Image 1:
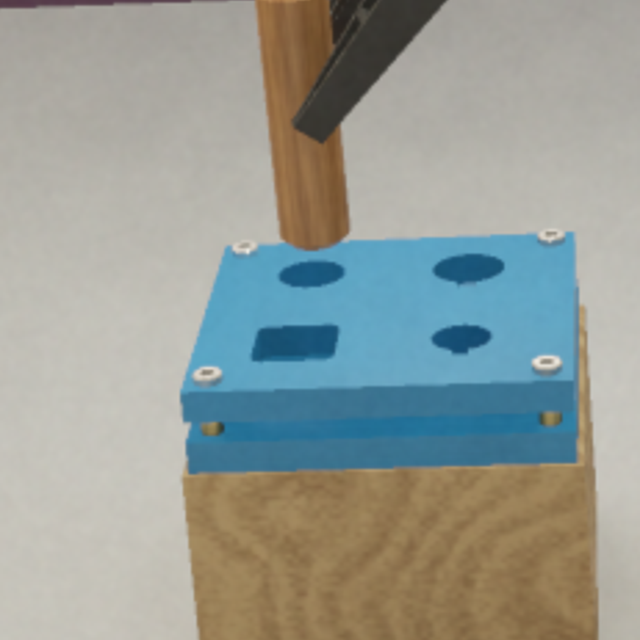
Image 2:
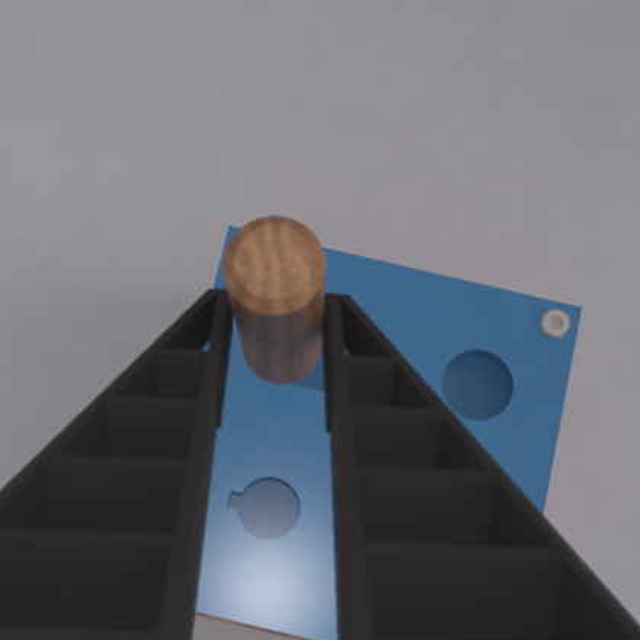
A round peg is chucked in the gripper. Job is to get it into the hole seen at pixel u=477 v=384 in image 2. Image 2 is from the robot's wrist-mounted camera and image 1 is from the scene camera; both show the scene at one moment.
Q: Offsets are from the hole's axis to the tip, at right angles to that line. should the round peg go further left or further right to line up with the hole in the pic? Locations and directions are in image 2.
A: further right

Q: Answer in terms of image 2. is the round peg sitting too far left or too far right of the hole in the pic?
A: too far left

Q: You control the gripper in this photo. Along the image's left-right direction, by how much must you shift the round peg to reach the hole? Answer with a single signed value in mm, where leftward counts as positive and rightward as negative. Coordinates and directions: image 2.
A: -44.0 mm

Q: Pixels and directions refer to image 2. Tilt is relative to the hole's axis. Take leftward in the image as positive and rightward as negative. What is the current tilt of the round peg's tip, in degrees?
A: -2°

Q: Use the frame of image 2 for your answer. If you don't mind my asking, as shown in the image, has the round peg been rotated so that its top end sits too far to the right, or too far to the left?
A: Its top end sits 2° too far to the left.

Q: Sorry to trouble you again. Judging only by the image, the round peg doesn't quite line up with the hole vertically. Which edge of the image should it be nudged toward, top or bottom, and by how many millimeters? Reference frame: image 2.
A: Bottom, 2.8 mm

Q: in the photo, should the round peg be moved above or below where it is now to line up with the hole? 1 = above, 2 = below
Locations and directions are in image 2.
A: 2
